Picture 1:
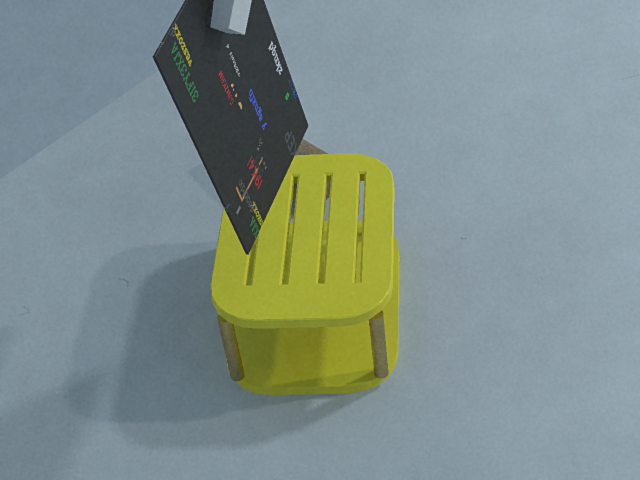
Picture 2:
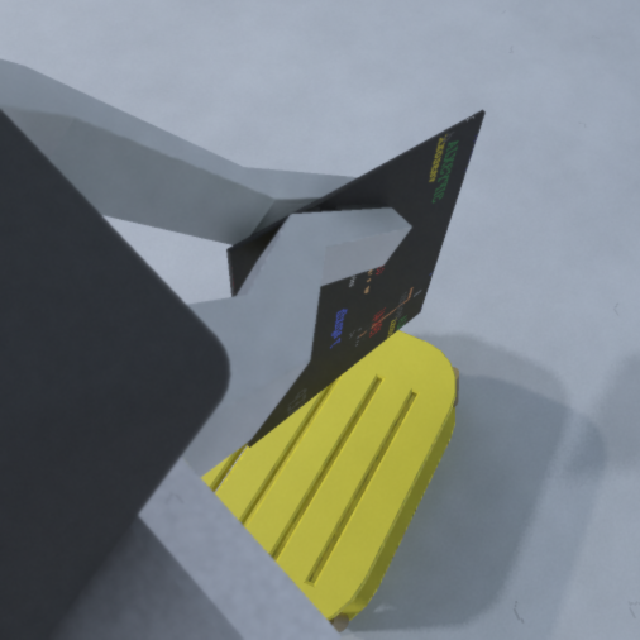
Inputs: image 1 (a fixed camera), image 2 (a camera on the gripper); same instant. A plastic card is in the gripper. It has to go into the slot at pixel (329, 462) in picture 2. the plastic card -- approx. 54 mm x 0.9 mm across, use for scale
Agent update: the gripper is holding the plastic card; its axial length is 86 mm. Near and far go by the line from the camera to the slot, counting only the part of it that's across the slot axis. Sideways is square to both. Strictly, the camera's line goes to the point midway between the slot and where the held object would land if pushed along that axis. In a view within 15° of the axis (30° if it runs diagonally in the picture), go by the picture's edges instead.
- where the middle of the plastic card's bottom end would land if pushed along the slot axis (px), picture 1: (290, 260)
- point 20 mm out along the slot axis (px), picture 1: (283, 183)
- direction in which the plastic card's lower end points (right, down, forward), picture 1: [0.23, 0.60, 0.77]
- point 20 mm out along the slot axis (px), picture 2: (318, 445)

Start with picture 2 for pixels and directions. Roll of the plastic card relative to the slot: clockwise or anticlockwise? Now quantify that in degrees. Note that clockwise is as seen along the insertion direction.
19 deg clockwise

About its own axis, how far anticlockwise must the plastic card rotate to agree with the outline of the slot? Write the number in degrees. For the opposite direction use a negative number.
19
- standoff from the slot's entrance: 0.033 m
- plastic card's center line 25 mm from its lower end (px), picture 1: (257, 136)
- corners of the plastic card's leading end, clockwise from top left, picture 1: (304, 128), (307, 129), (250, 251), (247, 251)

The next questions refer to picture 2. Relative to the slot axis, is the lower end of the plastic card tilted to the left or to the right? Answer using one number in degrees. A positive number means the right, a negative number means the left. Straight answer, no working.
-11

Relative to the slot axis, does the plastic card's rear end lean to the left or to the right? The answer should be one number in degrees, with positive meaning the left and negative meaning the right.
-11
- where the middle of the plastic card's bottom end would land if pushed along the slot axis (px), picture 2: (357, 407)
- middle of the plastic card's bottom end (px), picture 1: (278, 188)
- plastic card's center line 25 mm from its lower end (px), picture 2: (350, 329)

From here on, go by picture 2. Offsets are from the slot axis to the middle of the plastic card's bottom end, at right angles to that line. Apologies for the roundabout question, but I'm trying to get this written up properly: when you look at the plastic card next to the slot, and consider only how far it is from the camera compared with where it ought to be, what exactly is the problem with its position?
It's too far from the camera

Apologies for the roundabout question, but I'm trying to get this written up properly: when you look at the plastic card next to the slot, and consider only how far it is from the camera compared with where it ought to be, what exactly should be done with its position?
Move it closer to the camera
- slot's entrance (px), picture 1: (289, 226)
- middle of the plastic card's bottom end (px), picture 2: (343, 371)

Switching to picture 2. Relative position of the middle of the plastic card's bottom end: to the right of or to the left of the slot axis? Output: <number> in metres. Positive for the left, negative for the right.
-0.013
